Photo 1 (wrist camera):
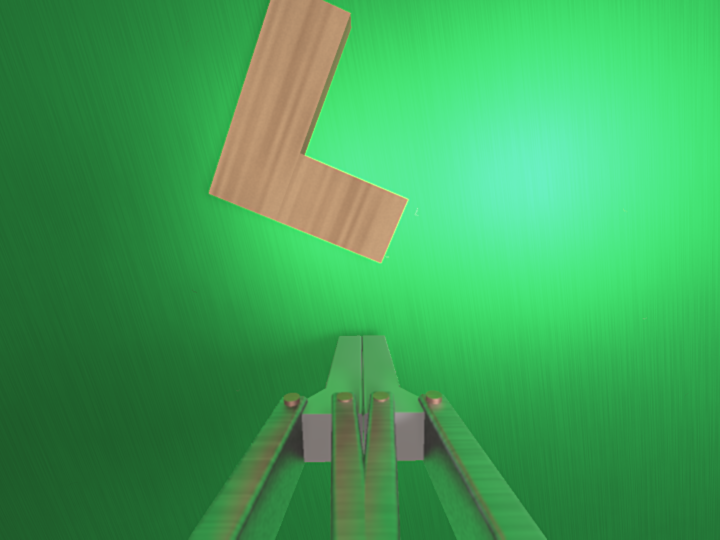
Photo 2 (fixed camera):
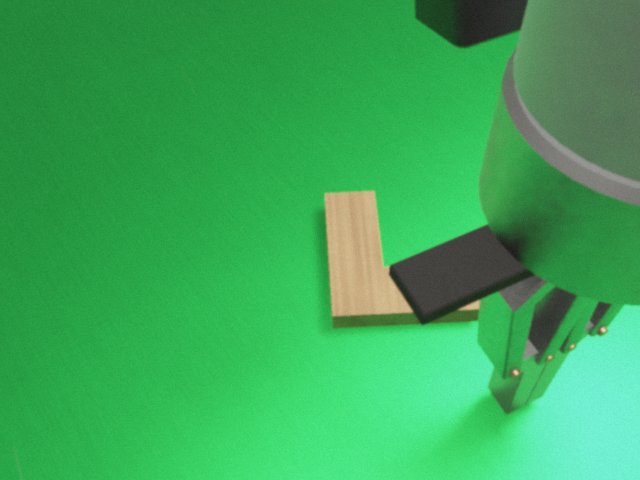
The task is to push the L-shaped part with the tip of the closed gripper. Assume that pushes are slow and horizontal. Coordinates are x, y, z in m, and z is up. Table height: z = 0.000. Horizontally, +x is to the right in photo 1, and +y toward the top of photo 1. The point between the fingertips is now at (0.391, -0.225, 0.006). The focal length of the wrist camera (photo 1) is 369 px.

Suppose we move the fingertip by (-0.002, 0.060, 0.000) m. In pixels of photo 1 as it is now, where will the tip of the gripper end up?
(356, 210)

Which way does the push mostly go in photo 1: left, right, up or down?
up

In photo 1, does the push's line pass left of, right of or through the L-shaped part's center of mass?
Right of it

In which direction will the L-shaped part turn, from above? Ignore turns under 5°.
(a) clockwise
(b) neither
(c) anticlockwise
c

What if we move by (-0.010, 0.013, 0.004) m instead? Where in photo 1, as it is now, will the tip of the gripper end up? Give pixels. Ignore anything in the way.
(338, 326)
